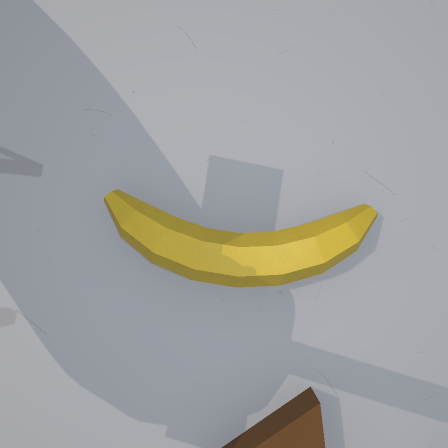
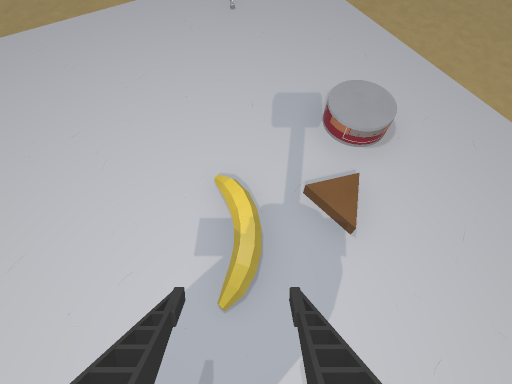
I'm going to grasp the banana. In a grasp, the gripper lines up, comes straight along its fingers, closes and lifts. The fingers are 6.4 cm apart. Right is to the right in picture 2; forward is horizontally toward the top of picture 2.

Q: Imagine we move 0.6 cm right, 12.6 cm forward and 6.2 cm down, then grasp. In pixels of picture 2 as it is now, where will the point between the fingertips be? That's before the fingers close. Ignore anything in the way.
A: (250, 175)

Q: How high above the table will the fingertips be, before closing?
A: 4.4 cm

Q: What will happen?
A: The fingers miss it, and close on air.
